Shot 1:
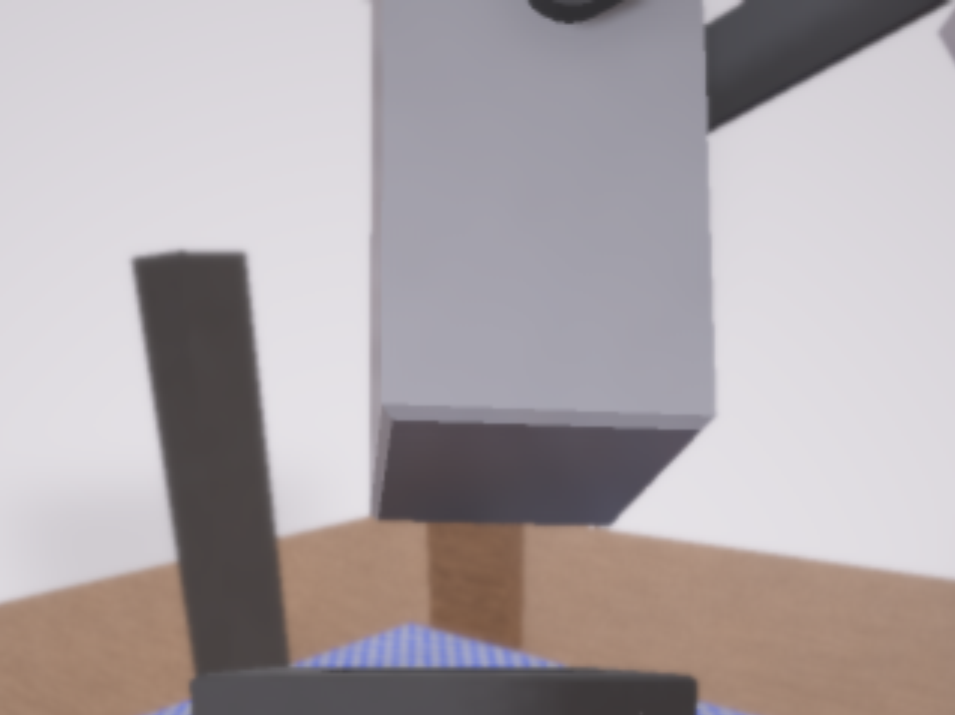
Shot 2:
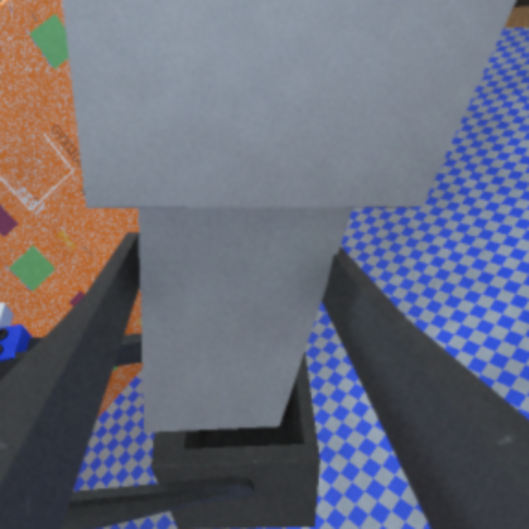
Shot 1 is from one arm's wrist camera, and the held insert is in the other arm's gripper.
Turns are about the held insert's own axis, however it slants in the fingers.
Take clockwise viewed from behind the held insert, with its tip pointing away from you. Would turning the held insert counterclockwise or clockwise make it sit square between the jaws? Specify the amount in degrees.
Clockwise, 4.4 degrees

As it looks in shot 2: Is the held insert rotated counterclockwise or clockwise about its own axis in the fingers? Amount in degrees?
Counterclockwise, 4.4 degrees

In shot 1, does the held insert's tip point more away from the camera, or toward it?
Toward

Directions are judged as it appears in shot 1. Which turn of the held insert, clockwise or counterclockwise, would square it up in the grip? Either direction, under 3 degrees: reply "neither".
Counterclockwise

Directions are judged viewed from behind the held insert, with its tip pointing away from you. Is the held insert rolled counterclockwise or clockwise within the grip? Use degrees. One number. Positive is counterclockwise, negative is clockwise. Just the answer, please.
4.4
